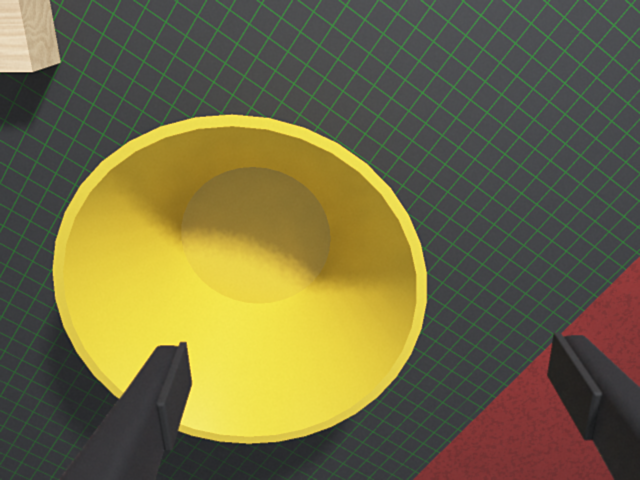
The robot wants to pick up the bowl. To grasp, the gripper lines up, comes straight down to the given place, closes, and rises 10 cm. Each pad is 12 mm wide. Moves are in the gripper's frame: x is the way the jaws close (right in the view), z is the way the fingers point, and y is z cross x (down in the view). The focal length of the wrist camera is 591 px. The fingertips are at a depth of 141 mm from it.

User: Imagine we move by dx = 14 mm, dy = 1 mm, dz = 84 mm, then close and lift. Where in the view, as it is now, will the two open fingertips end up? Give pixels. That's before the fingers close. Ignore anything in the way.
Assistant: (273, 227) and (505, 221)

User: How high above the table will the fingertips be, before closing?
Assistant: 36 mm

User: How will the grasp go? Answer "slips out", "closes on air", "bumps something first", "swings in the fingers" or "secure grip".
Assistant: swings in the fingers

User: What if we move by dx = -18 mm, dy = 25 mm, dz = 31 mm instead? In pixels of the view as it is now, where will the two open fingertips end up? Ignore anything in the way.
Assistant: (161, 372) and (443, 366)

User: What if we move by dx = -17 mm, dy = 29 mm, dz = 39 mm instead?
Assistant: (170, 365) and (439, 358)

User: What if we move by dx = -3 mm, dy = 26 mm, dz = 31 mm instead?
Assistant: (209, 373) and (491, 367)

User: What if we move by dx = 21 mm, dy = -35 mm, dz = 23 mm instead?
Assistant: (274, 191) and (618, 182)

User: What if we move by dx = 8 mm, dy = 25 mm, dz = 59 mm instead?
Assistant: (254, 321) and (501, 315)

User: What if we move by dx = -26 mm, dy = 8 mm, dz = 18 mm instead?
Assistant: (112, 350) and (426, 342)

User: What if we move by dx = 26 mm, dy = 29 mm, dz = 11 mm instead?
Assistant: (304, 422) and (616, 415)
